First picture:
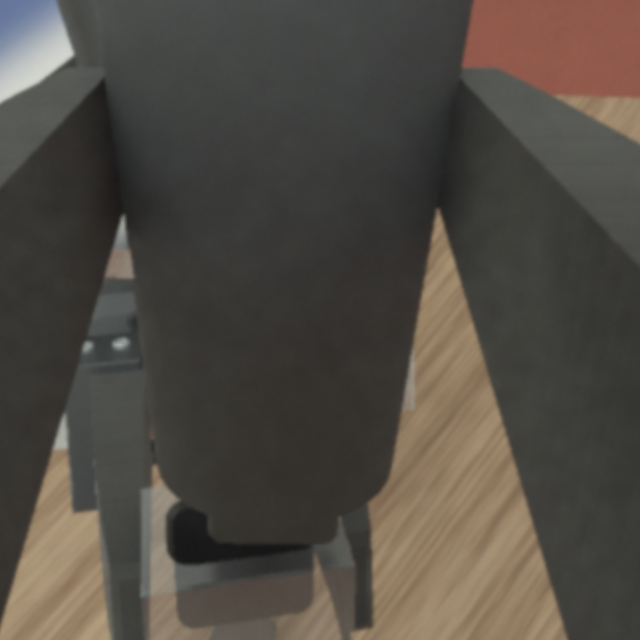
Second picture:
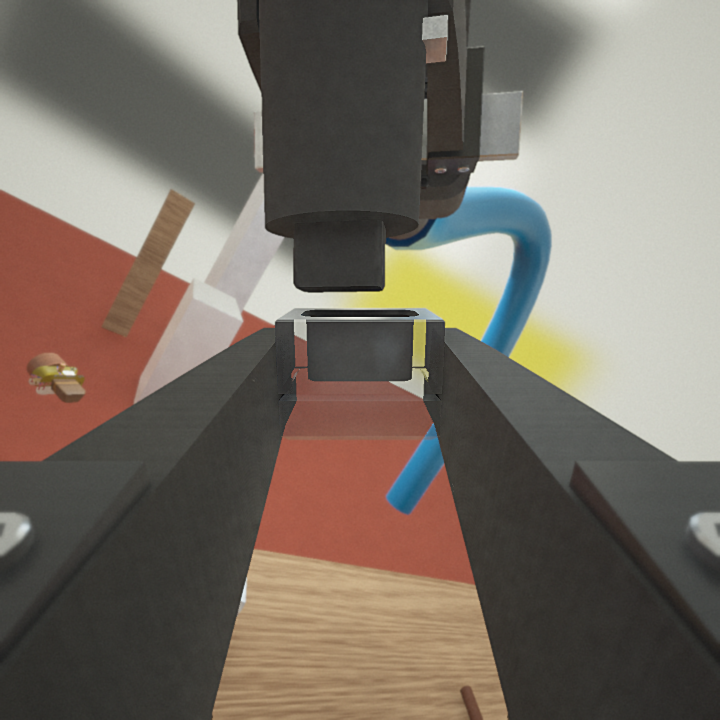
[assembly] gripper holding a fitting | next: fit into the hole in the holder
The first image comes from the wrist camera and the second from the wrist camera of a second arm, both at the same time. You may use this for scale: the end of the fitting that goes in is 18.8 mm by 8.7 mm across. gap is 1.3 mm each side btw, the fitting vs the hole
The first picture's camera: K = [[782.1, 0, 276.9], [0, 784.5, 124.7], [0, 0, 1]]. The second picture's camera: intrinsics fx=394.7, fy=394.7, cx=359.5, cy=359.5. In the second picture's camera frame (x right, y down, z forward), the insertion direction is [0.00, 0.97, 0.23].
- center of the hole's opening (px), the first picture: (242, 523)
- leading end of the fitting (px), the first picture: (273, 517)
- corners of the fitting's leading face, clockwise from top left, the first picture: (215, 491), (331, 493), (335, 544), (211, 542)
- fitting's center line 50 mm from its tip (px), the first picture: (278, 246)
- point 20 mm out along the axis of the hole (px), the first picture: (239, 412)
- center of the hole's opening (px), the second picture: (360, 312)
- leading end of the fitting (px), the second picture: (339, 289)
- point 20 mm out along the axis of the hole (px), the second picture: (360, 209)
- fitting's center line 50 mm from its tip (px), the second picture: (341, 49)
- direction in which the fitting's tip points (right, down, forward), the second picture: [-0.01, 1.00, 0.03]
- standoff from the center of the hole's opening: 4 mm
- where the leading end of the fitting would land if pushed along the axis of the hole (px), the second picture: (340, 310)
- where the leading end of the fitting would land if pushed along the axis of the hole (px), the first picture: (273, 541)
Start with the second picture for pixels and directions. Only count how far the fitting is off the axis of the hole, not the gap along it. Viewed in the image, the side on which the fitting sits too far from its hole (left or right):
Left
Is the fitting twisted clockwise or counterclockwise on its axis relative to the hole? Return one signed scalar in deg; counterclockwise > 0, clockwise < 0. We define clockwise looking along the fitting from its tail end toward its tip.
-9
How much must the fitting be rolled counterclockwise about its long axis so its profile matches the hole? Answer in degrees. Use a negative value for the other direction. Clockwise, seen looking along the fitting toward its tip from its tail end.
9
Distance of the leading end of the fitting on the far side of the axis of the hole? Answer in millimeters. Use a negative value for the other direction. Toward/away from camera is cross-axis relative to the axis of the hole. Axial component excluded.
4
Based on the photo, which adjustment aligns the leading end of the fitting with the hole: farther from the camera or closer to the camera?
closer
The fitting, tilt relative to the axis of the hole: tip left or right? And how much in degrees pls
left, 1 degree
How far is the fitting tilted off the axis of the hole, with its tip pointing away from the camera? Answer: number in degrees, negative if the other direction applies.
-12
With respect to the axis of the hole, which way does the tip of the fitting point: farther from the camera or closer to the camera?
closer
